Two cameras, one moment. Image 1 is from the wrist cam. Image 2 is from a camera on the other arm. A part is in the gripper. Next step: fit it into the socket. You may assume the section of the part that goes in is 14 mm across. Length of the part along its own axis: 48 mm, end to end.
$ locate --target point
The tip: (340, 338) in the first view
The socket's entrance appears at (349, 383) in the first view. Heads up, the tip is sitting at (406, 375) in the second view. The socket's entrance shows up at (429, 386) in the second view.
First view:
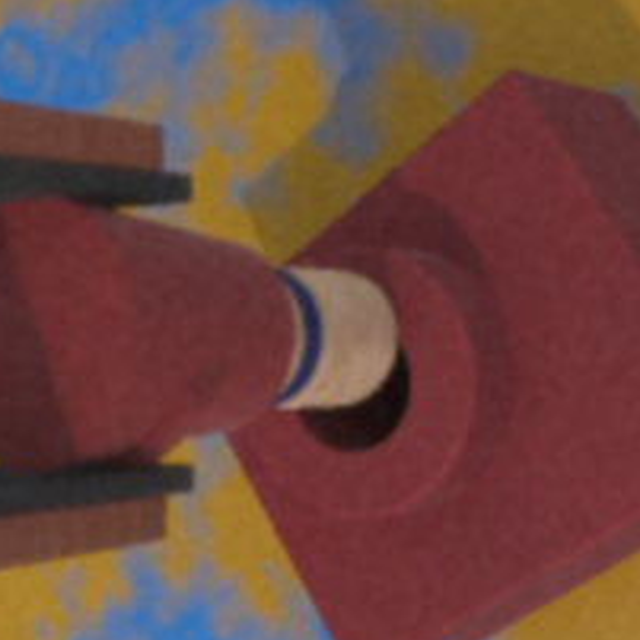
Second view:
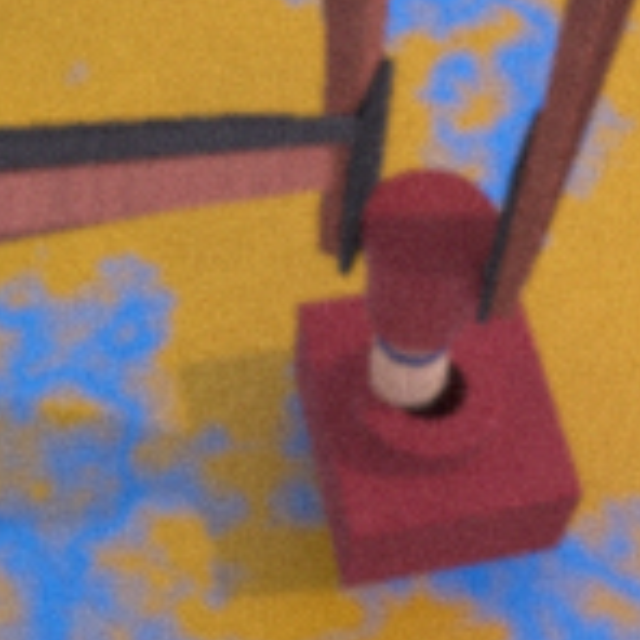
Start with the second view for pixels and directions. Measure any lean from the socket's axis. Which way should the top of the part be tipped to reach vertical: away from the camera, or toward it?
toward
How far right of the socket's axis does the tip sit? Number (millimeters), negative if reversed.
-5
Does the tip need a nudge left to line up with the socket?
No
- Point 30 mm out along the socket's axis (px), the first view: (169, 391)
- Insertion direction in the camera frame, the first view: [0.70, -0.06, 0.71]
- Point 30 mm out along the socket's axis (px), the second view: (447, 302)
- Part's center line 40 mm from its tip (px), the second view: (427, 251)
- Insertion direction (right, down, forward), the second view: [0.03, 0.61, 0.79]
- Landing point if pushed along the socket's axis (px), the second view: (406, 378)
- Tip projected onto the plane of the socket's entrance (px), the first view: (348, 338)
